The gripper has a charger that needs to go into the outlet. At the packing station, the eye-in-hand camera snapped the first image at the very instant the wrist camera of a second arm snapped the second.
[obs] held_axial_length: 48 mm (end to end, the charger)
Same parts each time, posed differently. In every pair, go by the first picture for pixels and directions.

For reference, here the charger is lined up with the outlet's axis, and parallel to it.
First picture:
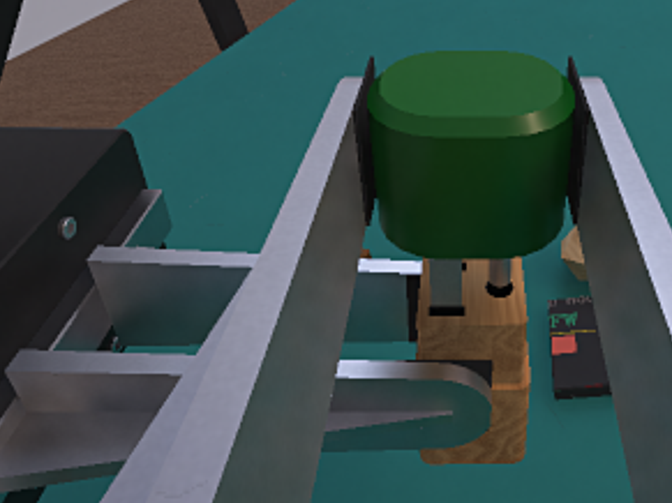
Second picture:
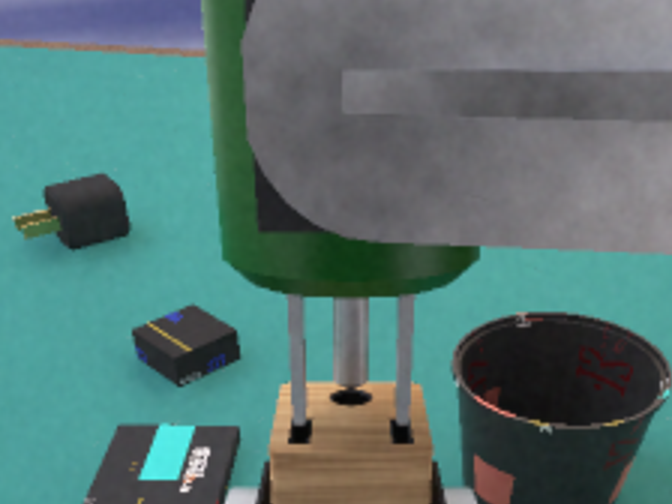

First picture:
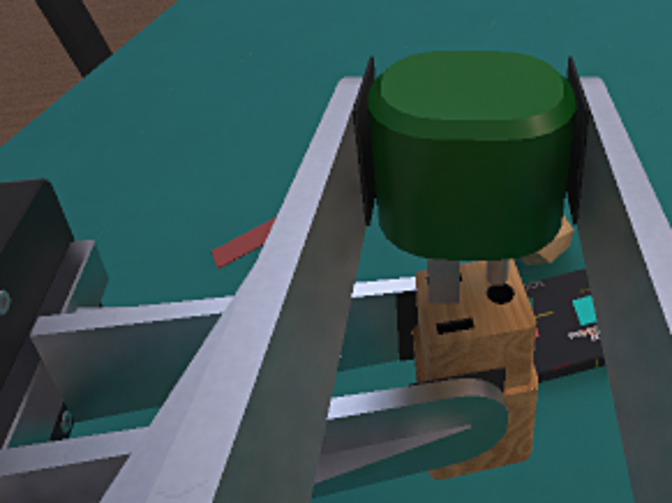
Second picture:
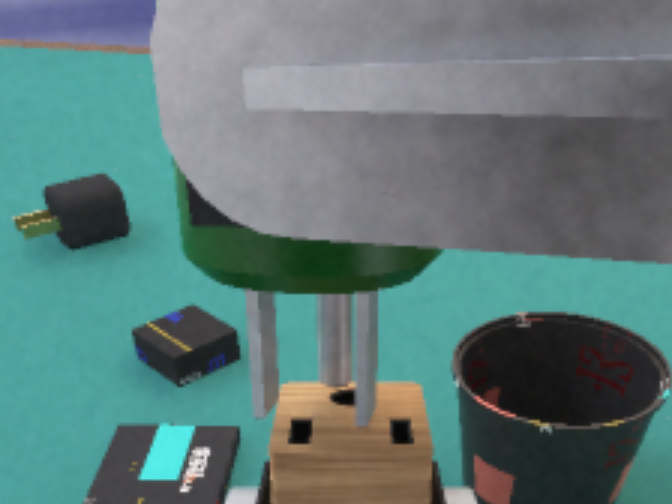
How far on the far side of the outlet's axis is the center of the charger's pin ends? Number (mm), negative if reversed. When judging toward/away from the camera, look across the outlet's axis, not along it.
3.2

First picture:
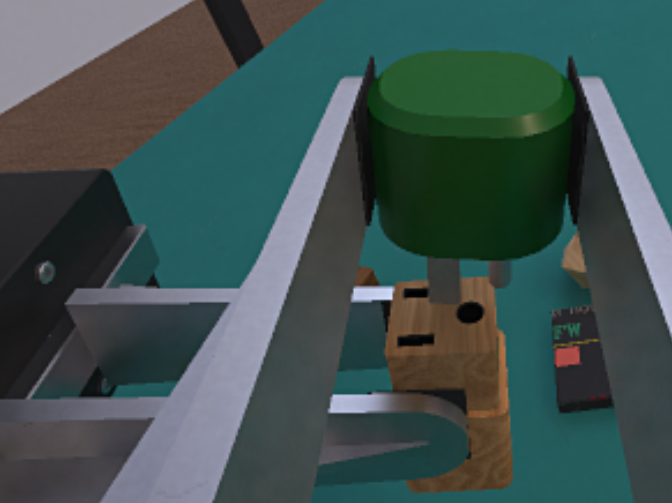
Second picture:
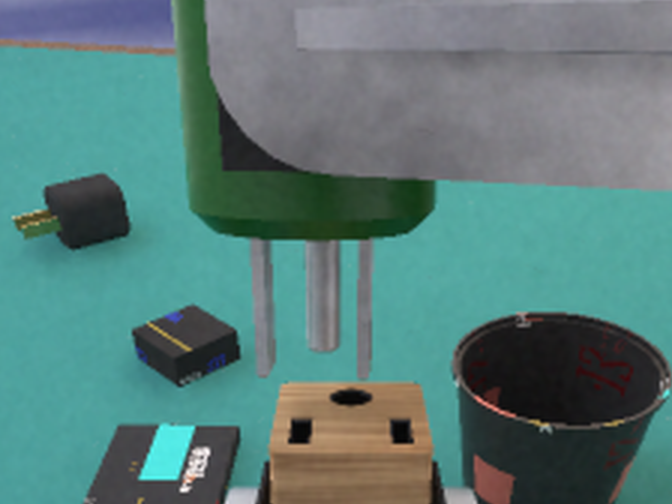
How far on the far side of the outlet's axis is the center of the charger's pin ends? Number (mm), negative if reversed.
3.5
